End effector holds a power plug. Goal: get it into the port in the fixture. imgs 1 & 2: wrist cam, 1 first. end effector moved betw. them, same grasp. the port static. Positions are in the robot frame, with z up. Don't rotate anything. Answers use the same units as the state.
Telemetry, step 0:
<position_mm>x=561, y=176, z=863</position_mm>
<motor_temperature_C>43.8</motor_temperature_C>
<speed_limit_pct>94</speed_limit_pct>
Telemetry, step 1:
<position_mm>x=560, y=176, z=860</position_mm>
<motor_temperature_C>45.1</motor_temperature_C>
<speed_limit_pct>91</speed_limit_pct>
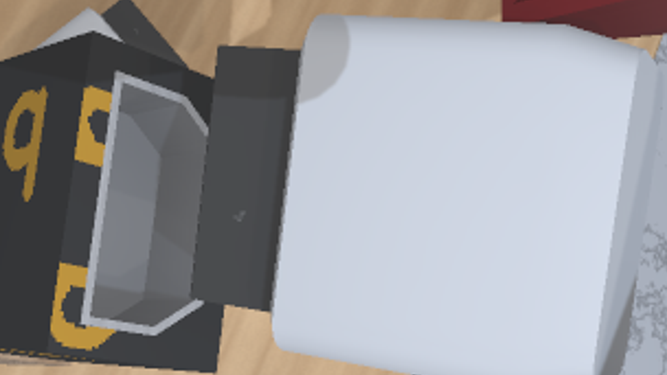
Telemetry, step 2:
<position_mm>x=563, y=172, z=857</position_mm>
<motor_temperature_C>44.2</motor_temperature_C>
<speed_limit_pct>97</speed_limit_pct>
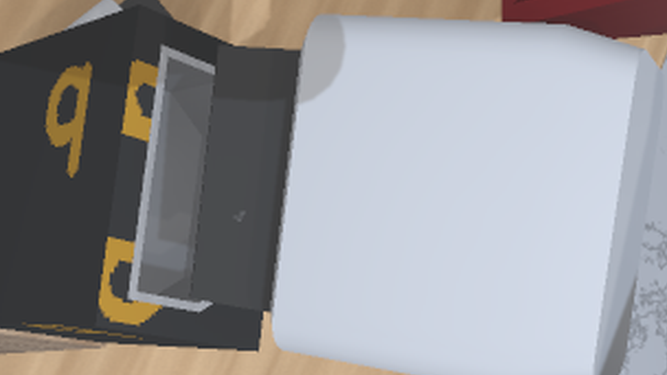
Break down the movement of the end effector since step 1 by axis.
x=3, y=-4, z=-3

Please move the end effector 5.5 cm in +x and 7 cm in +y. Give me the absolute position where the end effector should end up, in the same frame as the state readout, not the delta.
x=618, y=242, z=857
